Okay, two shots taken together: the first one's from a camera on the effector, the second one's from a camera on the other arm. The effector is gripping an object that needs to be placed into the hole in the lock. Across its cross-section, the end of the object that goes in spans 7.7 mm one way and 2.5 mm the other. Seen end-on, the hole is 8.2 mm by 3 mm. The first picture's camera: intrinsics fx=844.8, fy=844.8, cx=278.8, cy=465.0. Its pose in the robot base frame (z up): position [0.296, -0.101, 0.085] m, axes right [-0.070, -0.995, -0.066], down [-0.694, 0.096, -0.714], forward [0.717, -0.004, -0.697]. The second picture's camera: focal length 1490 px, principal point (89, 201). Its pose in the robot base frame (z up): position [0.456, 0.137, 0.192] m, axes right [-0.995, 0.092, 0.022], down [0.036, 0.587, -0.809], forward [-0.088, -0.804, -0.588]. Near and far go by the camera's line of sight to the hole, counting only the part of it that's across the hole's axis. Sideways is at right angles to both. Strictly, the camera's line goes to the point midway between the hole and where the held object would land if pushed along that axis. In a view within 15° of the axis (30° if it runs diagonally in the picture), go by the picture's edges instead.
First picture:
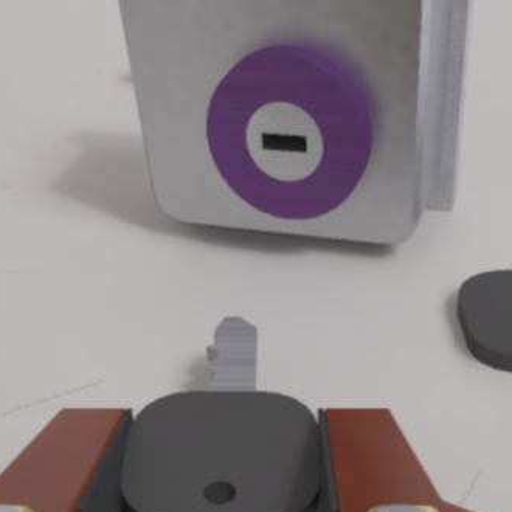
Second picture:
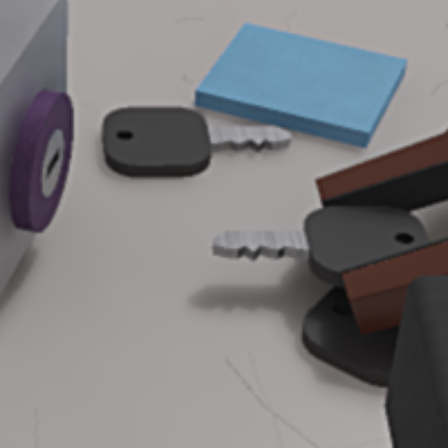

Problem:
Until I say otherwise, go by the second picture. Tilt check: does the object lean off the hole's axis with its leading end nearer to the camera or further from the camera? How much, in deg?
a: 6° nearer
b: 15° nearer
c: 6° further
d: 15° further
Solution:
b
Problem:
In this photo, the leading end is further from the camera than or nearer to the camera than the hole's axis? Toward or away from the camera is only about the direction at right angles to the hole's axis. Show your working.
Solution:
The second picture: leading end at (212, 246), hole at (52, 163)
The first picture: leading end at (232, 323), hole at (284, 142)
Let g be the gap along the axis, d the offset away from the second picture's camera, and s the offset downward in the second picture
s ≈ 10.2 mm
In the second picture it looks 34.8 mm out along the axis: 0.97 g + 0.25 d = 34.8
In the first picture it looks 9.9 mm across the axis (right is positive): 1.0 d + 0.02 s = 9.9
Solving: g = 33.4 mm, d = 9.7 mm
=> further
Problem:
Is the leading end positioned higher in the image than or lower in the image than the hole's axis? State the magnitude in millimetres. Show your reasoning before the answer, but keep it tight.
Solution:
Leading end at (212, 246), hole at (52, 163)
Gap along the axis ≈ 33.5 mm
Pushed straight in, it lands at (54, 214)
Its miss has a component of 50.1 px toward the bottom of the picture
Scale that way ≈ 4.93 px/mm
Offset = 50.1 / 4.93 = 10.2 mm
=> lower, 10.2 mm
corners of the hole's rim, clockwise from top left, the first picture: (260, 132), (306, 135), (307, 153), (262, 149)
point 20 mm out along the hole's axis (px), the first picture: (243, 197)
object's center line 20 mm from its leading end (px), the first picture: (227, 406)
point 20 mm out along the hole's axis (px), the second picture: (149, 182)
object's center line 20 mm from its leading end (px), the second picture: (312, 246)
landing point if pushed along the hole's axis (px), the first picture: (297, 218)
